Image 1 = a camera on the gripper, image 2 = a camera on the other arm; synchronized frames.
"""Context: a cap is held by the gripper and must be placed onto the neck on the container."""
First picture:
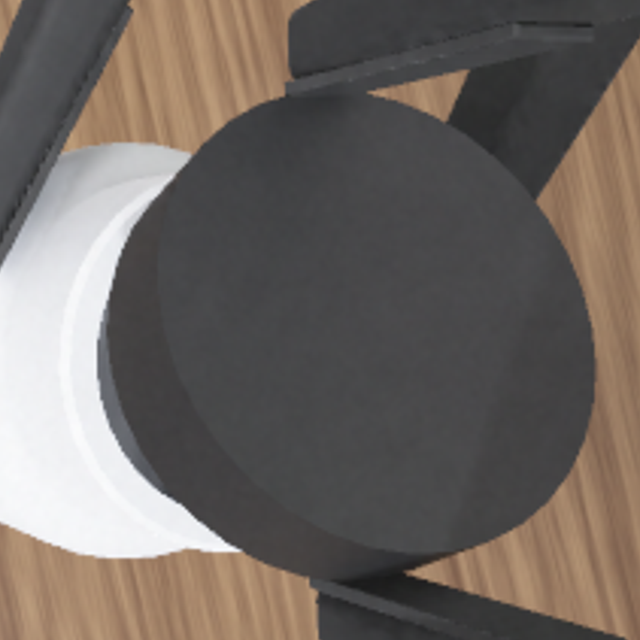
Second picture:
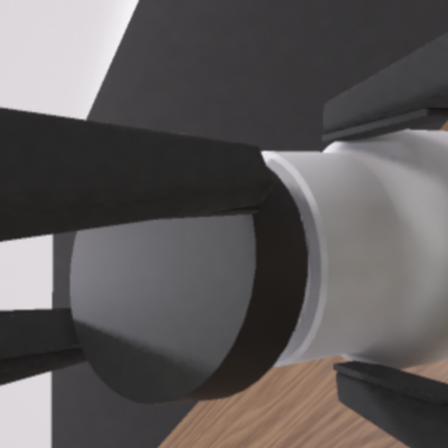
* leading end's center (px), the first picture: (318, 354)
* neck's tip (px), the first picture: (243, 357)
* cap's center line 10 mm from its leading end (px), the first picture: (365, 321)
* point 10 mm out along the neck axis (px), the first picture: (288, 361)
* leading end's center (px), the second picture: (207, 272)
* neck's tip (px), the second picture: (257, 259)
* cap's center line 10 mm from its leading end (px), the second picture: (168, 267)
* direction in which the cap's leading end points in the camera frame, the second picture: [0.64, 0.15, 0.75]
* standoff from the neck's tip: 12.4 mm
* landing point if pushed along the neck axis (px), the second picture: (262, 267)
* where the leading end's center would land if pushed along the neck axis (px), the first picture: (260, 350)
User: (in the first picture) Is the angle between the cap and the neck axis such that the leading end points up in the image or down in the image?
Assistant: down
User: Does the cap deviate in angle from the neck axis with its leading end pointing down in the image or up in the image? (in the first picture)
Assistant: down
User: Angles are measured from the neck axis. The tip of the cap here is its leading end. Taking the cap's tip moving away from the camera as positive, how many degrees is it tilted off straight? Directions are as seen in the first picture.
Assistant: 3°
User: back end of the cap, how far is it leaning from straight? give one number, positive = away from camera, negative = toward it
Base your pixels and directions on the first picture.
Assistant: -3°
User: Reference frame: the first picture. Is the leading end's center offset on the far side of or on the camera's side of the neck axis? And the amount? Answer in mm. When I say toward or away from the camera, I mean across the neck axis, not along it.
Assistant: far side, 2.1 mm
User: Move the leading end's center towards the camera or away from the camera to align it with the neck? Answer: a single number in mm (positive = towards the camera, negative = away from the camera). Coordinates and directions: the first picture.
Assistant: +2.1
